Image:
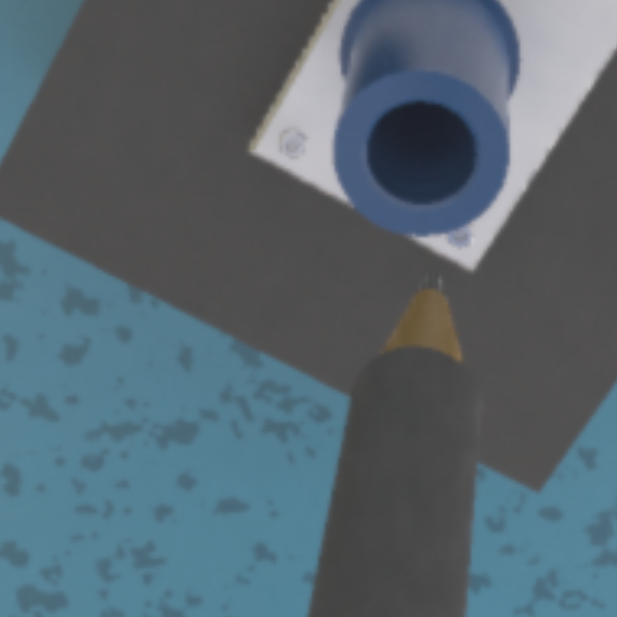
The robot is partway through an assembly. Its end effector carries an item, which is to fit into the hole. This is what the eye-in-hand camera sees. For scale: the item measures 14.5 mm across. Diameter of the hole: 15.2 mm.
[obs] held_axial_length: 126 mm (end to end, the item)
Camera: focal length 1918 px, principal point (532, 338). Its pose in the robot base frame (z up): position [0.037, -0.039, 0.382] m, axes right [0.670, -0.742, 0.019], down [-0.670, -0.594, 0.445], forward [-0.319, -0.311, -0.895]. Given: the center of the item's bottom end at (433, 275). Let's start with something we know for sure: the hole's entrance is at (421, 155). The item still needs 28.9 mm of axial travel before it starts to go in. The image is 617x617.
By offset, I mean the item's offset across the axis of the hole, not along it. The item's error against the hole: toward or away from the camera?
Away
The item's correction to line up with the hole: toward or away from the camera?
Toward
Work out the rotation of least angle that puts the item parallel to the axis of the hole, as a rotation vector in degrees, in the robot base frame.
[0, 2, 0]
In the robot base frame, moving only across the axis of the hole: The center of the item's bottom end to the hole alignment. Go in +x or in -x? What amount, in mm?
+x, 2.2 mm
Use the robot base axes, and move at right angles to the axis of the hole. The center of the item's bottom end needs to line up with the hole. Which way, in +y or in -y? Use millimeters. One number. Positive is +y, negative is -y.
5.1
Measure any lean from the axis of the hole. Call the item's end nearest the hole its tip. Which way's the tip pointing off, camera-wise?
Toward the camera.
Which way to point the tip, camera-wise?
Away from the camera.
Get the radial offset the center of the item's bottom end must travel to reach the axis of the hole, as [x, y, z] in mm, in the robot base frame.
[2.2, 5.1, 0.0]
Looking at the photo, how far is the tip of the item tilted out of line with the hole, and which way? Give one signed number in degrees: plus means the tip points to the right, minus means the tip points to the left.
2°
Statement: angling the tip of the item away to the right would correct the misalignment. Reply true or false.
false
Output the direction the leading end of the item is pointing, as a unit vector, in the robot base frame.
[0.04, -0.01, -1.00]
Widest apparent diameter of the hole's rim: 111 px
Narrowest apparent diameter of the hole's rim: 103 px
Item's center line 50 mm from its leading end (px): (404, 489)
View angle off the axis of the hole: 21°
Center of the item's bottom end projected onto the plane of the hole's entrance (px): (439, 189)
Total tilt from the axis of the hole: 2°
